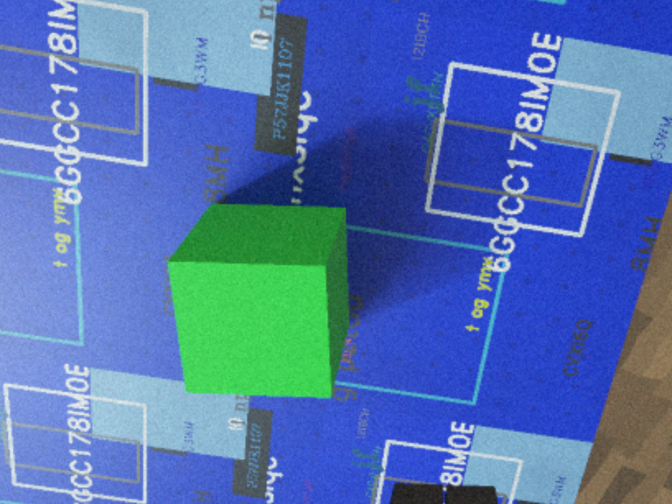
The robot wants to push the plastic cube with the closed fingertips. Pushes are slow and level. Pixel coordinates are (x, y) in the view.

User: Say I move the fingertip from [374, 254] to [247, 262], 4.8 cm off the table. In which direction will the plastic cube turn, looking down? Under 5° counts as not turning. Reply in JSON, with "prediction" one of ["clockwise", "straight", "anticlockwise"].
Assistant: {"prediction": "anticlockwise"}
